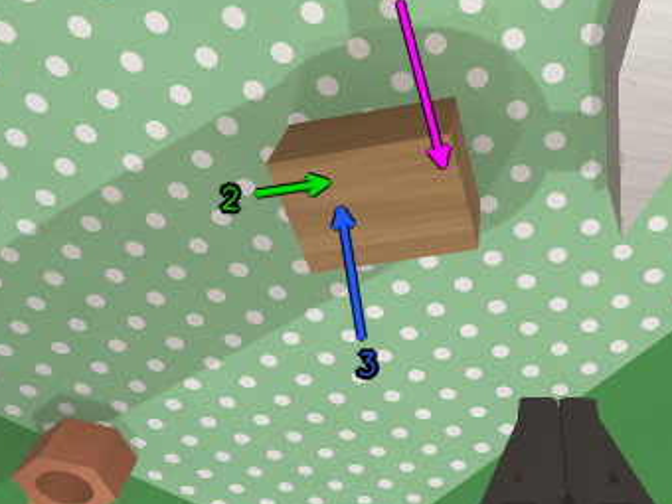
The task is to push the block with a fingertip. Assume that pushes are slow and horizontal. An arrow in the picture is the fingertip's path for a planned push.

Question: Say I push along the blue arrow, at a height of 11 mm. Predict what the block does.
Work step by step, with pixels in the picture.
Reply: The push goes from (361, 337) to (341, 210).
In the picture, it goes mostly up.
The center of mass is at (382, 185).
The push's line passes left of the center of mass.
Pushing up, left of the center of mass, turns it clockwise.
Answer: It slides, and turns clockwise by about 20° (seen from above).
